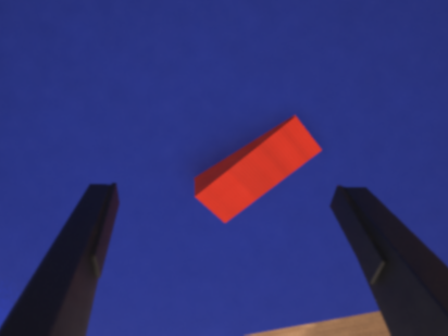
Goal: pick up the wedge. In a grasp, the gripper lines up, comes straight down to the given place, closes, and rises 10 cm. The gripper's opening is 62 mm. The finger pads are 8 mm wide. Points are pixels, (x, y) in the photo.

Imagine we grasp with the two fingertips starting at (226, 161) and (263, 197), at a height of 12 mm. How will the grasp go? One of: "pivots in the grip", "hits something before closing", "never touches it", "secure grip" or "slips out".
secure grip
